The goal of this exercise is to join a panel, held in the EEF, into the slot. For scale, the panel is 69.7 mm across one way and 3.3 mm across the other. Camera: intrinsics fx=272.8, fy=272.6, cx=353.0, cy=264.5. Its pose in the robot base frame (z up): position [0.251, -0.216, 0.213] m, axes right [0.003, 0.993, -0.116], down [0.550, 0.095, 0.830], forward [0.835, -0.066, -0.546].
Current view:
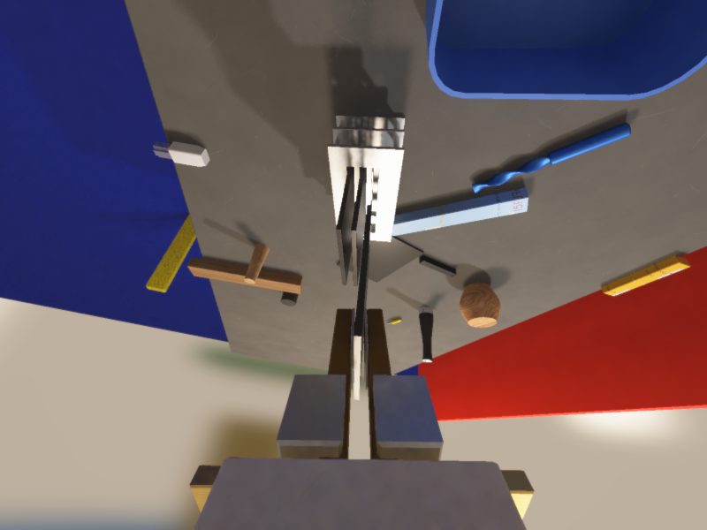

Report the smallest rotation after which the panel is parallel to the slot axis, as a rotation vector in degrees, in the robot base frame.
[1, 12, 0]
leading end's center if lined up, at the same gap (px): [369, 244]
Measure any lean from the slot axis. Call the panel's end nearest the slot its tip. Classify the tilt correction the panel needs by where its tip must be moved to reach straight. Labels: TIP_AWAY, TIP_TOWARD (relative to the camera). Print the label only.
TIP_TOWARD
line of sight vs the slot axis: 44°
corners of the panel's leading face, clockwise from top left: [367, 204], [372, 204], [368, 277], [364, 276]
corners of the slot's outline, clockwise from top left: [372, 168], [379, 168], [374, 232], [369, 232]
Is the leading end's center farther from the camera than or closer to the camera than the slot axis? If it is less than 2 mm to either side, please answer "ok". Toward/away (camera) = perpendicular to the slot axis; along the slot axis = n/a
ok
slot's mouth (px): [373, 204]
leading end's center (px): [367, 245]
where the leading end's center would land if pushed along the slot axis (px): [372, 205]
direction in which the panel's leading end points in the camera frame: [0.09, -0.70, 0.71]
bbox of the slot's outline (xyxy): [369, 168, 379, 232]
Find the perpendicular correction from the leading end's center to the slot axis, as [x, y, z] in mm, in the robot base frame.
[-0.6, 1.3, 0.0]
